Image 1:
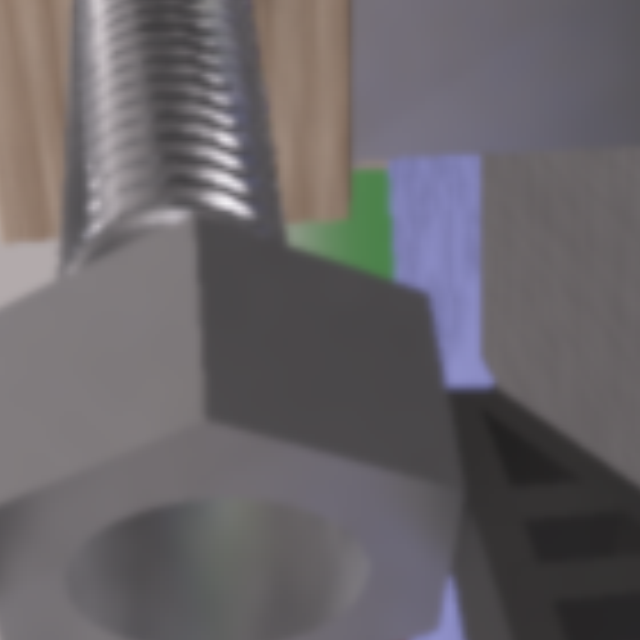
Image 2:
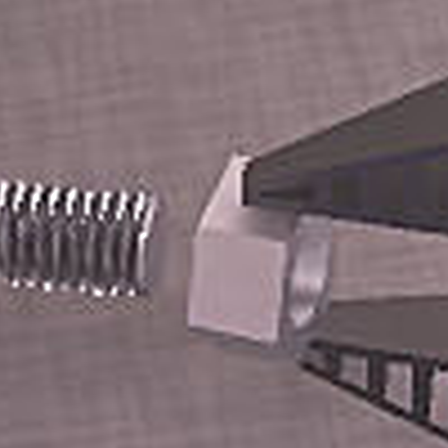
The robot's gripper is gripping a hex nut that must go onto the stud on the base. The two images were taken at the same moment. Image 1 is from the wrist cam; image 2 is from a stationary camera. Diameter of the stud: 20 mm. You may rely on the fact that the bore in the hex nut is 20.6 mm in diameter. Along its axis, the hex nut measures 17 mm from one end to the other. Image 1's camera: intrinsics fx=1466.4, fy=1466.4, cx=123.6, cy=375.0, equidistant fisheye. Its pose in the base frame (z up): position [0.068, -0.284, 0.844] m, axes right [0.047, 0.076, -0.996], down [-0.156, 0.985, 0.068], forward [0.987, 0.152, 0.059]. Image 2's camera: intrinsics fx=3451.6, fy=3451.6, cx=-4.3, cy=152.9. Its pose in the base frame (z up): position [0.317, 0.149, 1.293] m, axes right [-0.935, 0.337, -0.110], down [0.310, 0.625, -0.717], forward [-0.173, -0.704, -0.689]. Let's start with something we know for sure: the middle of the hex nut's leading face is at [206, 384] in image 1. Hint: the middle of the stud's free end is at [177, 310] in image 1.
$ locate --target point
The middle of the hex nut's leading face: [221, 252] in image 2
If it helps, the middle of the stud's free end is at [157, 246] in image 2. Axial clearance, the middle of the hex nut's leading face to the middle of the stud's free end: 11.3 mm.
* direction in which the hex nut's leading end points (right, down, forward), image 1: [-0.01, -0.78, 0.62]

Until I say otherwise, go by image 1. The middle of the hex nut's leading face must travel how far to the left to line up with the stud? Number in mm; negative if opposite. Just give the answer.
2.0

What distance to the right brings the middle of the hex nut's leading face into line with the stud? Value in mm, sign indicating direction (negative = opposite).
-2.0

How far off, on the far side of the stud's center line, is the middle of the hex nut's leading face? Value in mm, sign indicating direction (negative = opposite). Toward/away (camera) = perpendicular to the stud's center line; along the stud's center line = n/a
-2.2
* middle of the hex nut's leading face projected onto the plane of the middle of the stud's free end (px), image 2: [160, 246]
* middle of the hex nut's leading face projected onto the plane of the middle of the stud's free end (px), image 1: [200, 288]

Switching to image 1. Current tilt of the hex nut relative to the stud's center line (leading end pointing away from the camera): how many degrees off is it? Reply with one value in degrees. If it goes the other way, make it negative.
-8.9

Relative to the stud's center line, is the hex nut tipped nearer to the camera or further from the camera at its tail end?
further
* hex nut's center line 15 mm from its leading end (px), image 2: [299, 268]
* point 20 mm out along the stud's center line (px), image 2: [265, 257]
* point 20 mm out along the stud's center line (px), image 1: [185, 491]
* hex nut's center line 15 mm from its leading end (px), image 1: [215, 556]

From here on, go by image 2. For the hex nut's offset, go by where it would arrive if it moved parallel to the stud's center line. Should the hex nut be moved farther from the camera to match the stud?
No

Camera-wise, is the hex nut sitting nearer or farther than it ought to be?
farther
